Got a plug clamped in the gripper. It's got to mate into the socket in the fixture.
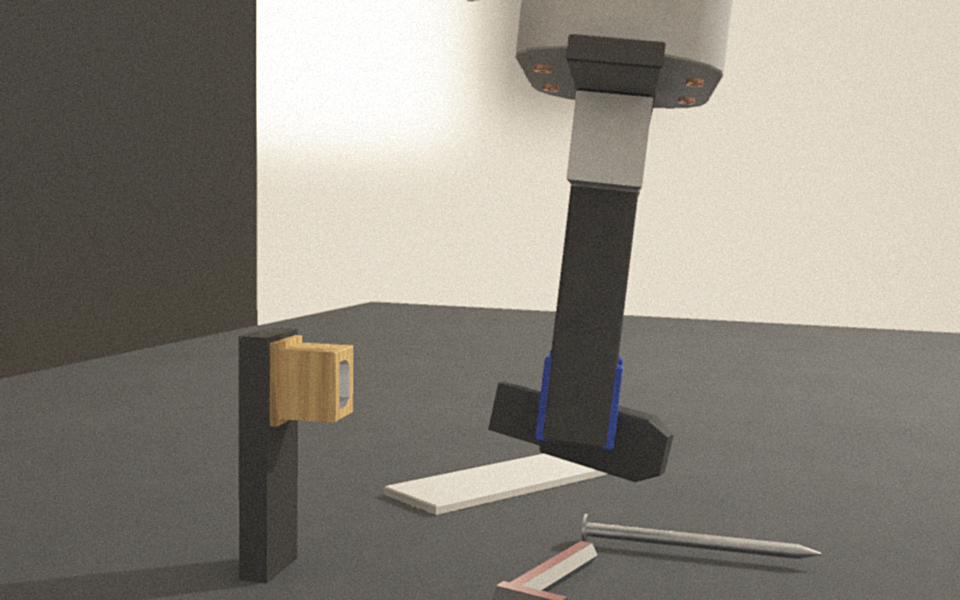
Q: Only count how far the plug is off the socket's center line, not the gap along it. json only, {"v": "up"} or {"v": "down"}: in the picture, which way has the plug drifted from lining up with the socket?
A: {"v": "down"}
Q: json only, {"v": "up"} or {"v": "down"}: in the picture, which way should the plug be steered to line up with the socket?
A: {"v": "up"}
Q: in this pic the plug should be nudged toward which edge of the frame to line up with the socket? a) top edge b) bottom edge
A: a
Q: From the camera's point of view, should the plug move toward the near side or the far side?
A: Toward the near side.
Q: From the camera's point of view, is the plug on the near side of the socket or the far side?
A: The far side.
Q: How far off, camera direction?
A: 1.8 mm too far from the camera.
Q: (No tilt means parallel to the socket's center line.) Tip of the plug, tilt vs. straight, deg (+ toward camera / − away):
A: -9°
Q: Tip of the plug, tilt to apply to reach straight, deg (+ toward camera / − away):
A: 9°
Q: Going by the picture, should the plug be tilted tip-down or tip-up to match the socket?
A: tip-down
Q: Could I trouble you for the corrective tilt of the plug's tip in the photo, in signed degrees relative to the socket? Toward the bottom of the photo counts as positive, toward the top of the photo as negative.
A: +12°
